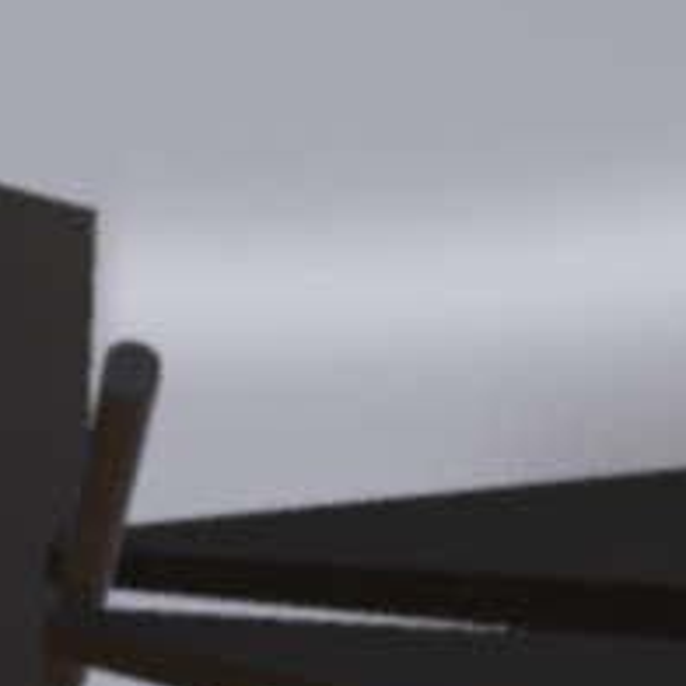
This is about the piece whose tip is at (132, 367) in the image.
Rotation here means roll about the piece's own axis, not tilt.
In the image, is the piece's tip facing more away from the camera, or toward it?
Toward
